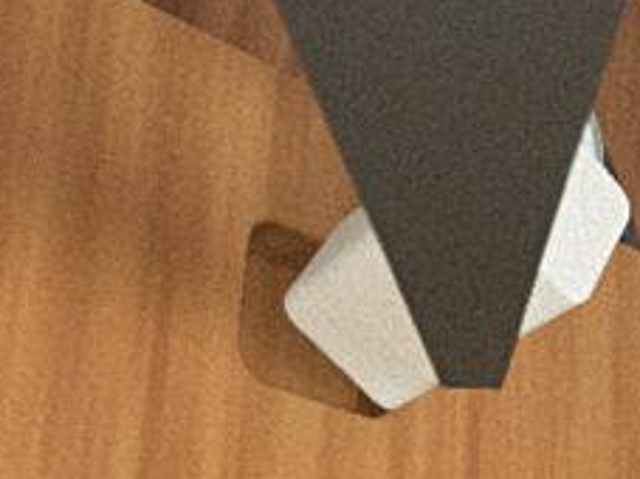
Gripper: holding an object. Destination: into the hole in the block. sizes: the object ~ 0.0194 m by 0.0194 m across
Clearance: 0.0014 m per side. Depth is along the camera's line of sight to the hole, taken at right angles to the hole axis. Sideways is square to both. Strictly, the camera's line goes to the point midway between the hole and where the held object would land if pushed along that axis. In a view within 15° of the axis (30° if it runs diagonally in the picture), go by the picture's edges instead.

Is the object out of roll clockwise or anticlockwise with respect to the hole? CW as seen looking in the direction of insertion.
Clockwise

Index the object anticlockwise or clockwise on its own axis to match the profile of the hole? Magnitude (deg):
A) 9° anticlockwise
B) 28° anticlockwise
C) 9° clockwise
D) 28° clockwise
B

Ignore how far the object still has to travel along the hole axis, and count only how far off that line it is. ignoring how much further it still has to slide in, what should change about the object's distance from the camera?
make it closer

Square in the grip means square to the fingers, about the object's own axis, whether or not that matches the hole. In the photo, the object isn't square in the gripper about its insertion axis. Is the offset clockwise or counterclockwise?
Clockwise

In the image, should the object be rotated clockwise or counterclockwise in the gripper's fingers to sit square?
counterclockwise

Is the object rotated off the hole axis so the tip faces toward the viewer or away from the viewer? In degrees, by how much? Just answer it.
Toward, 2°

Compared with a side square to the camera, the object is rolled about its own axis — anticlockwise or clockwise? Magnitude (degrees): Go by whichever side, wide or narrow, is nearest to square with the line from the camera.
Anticlockwise, 16°
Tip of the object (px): [370, 313]
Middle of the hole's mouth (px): [325, 318]
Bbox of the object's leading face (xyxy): [277, 212, 452, 417]
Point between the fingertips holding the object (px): [476, 262]
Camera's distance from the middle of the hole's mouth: 15.4 cm
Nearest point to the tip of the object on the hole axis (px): [341, 307]
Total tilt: 2°
